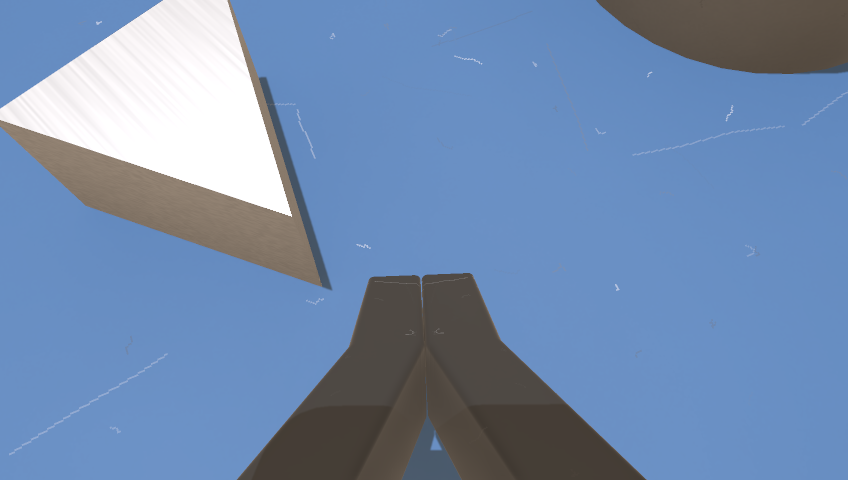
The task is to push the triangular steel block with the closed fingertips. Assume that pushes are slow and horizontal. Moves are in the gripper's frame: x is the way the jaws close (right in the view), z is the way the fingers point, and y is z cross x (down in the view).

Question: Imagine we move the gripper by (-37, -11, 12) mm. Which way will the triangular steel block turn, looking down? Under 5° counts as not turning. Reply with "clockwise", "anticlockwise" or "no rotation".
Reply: clockwise
